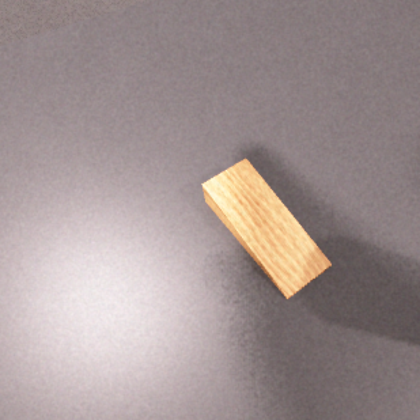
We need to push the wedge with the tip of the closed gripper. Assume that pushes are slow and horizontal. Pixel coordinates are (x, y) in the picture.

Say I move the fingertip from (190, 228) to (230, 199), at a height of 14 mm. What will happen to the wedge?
It slides, and turns clockwise by about 15° (seen from above).
